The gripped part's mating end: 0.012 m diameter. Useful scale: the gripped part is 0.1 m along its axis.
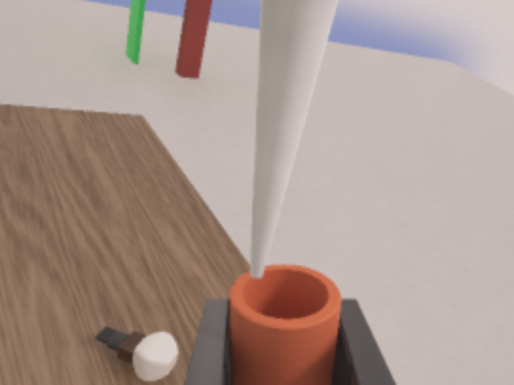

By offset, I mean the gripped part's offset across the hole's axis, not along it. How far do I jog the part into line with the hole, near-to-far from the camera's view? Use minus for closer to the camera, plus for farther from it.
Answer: +4.9 mm

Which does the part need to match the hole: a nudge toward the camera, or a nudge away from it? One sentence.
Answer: It needs a nudge away from the camera.

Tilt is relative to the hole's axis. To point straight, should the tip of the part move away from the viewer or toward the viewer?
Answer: away

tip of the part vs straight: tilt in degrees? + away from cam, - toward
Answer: -5°

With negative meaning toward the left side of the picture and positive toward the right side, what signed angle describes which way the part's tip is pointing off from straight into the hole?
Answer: -7°

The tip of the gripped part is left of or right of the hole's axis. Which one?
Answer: left

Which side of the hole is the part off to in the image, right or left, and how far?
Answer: Left, 5.9 mm

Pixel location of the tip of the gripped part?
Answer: (255, 275)

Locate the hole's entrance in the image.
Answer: (285, 292)

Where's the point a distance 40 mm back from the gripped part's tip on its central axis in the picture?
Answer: (291, 46)

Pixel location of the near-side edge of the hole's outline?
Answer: (285, 319)

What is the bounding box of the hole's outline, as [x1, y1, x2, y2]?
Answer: [242, 269, 329, 319]

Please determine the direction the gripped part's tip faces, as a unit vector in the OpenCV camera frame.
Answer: [-0.14, 0.84, 0.53]

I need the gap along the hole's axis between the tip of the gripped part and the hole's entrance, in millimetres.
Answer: 7.3 mm

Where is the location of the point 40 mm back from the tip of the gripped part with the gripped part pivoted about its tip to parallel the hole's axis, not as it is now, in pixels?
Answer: (258, 48)

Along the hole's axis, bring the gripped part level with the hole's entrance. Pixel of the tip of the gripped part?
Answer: (255, 306)
